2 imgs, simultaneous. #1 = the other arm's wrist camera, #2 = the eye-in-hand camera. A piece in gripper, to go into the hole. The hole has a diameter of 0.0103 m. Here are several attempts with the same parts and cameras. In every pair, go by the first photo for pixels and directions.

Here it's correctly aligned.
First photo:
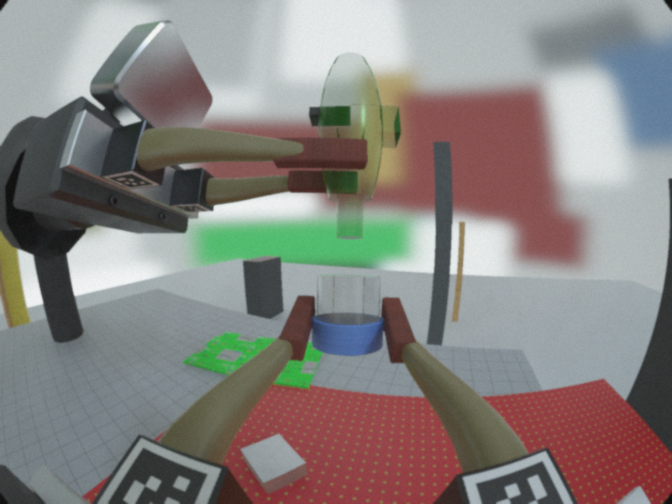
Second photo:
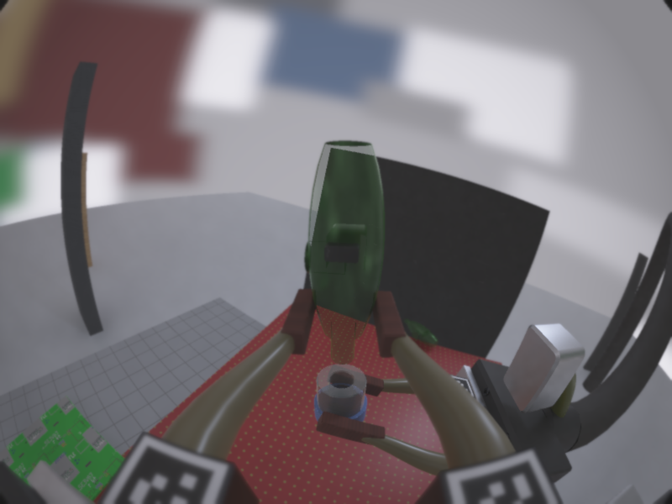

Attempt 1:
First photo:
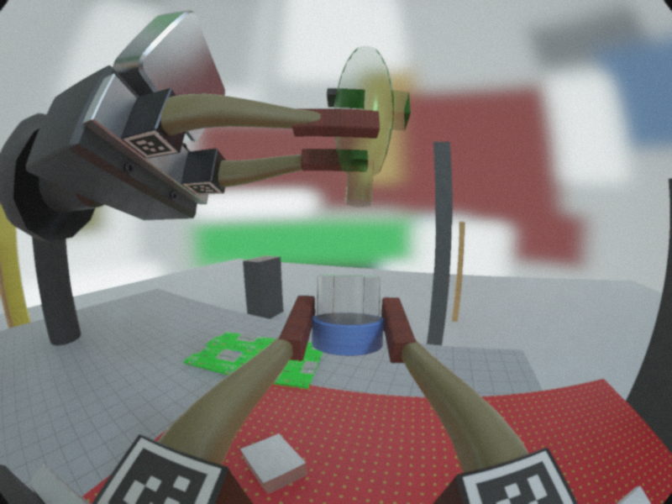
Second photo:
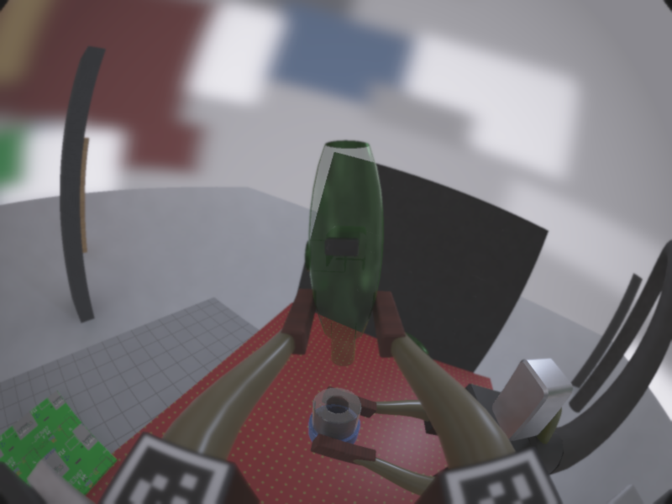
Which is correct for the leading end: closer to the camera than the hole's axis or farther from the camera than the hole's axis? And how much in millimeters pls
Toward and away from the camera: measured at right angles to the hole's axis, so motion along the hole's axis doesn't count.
0 mm
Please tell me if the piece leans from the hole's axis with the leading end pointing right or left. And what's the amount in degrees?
Left, 4 degrees
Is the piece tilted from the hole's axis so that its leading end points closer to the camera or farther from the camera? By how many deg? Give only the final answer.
Closer, 5 degrees
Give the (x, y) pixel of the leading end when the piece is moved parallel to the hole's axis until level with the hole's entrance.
(357, 275)
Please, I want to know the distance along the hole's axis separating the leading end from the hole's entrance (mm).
25 mm

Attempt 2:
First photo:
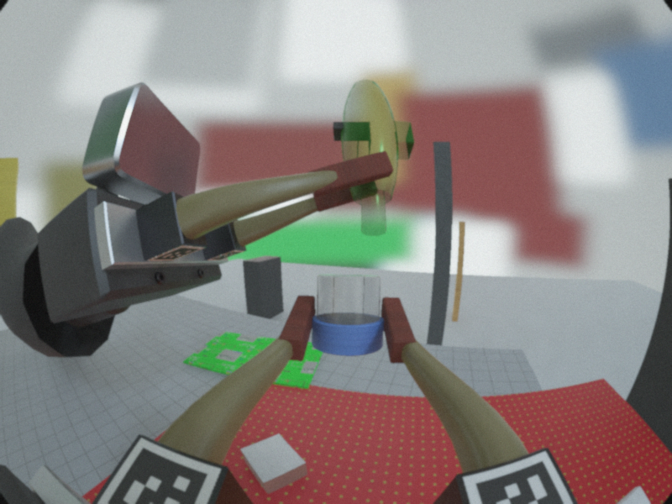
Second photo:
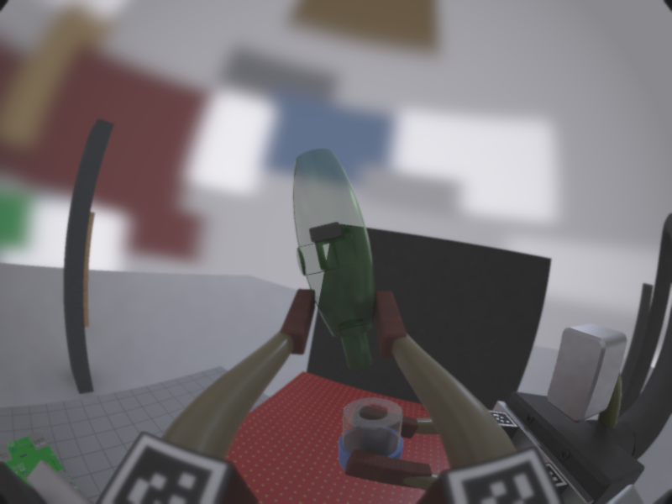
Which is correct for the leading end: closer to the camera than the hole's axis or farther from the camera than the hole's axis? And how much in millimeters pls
Farther, 5 mm
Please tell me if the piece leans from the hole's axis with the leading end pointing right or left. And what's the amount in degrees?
Right, 1 degree
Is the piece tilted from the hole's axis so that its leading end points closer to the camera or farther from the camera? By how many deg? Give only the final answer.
Closer, 12 degrees
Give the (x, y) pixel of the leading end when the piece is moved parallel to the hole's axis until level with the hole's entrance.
(373, 275)
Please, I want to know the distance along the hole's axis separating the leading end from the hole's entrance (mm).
15 mm

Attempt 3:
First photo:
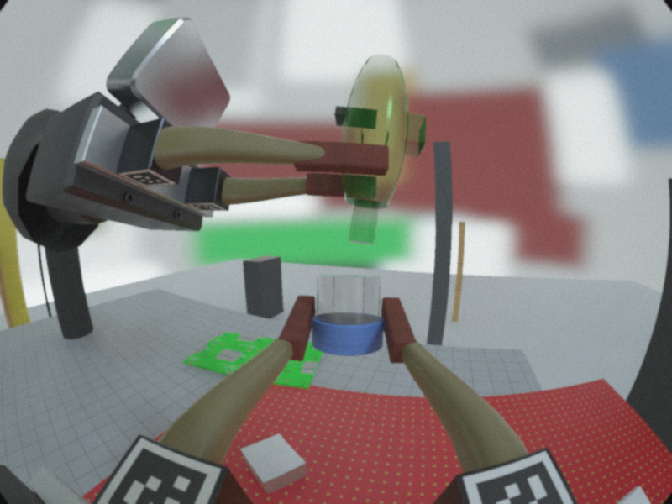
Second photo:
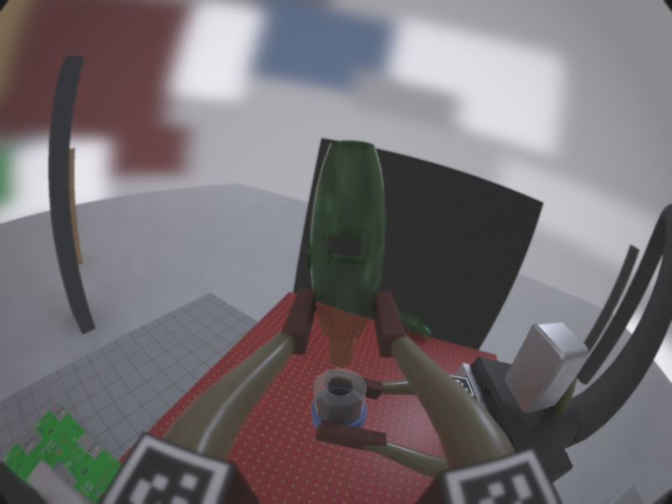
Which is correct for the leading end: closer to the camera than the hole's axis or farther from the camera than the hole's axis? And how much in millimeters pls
0 mm
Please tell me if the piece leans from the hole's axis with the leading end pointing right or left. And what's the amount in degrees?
Left, 7 degrees
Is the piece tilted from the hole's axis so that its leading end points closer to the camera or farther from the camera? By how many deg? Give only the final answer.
Farther, 1 degree
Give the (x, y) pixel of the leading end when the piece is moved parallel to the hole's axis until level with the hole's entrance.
(360, 275)
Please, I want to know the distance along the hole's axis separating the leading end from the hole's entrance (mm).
11 mm

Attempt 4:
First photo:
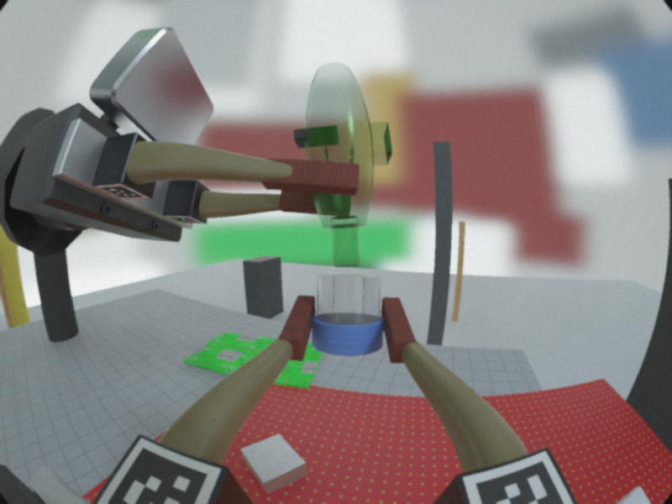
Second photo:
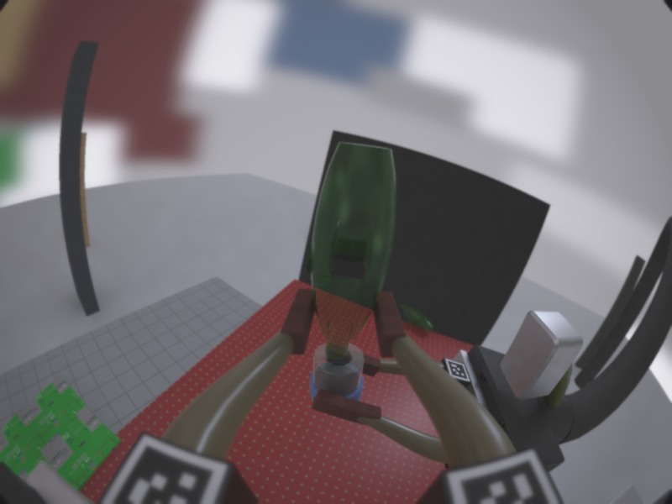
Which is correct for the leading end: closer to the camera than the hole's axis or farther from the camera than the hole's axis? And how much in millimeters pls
Farther, 1 mm
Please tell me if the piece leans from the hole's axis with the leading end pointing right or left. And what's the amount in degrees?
Right, 5 degrees
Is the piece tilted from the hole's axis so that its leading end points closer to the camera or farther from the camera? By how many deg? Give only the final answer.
Farther, 4 degrees
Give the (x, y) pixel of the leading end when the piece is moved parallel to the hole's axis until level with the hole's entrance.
(346, 275)
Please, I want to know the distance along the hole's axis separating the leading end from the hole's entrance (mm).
3 mm
